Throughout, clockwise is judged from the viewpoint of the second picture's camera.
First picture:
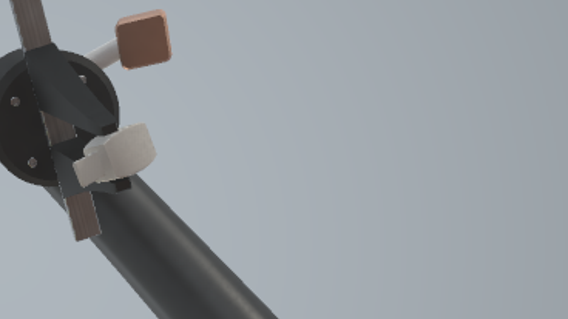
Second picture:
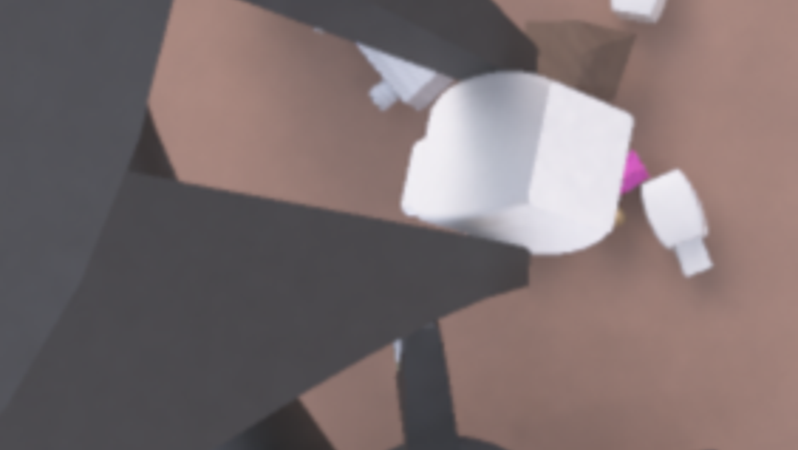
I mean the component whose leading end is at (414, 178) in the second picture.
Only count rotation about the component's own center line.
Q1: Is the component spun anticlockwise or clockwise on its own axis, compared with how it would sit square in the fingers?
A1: clockwise

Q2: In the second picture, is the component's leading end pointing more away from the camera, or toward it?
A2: away

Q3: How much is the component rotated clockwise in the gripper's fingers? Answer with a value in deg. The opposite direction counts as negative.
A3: 11
